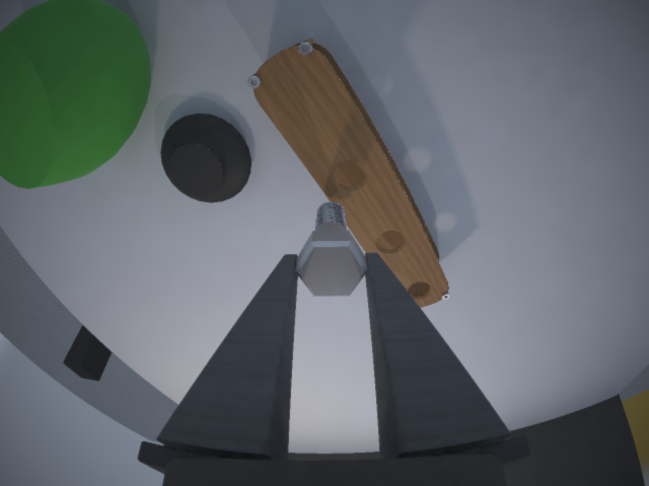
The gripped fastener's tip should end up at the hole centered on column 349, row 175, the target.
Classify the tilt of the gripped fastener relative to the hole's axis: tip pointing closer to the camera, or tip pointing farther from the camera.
farther
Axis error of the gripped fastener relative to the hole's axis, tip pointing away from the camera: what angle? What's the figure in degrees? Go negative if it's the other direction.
+13.5
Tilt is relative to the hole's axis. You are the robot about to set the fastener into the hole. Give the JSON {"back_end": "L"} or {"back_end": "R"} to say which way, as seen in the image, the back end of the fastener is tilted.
{"back_end": "R"}
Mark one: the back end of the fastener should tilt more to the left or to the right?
left
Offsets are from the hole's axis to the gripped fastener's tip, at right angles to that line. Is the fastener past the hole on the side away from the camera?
Yes
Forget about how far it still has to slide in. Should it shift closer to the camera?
Yes
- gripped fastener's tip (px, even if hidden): (330, 214)
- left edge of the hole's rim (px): (334, 174)
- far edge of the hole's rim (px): (349, 188)
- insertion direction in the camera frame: [0.05, -0.66, 0.75]
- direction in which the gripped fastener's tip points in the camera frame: [0.01, -0.47, 0.88]
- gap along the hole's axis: 8 mm
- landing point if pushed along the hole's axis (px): (331, 206)
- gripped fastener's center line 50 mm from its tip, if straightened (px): (326, 279)
